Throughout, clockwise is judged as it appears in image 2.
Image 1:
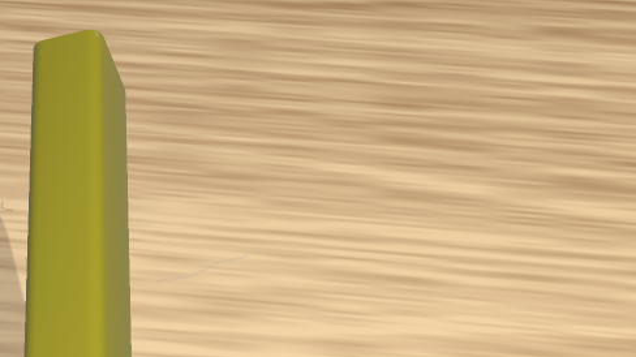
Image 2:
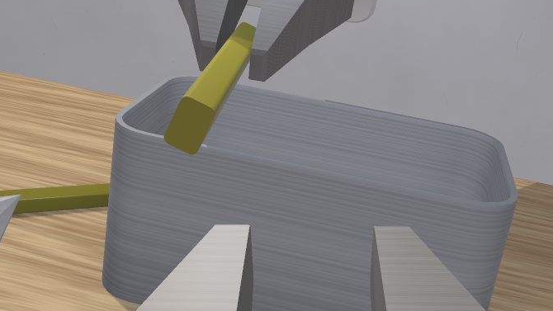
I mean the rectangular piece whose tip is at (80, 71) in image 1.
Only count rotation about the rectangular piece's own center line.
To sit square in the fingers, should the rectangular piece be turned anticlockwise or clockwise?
Anticlockwise
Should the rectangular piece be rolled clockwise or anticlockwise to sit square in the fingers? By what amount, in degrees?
Anticlockwise, 17°
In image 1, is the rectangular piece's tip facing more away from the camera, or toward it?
Away
